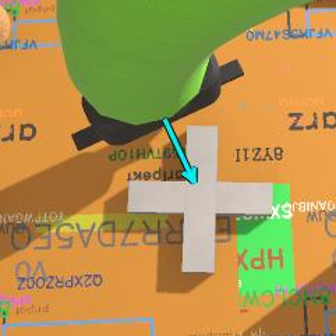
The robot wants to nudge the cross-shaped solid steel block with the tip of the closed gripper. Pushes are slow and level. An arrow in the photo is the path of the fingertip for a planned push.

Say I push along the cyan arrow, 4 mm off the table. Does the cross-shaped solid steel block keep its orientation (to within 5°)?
No.
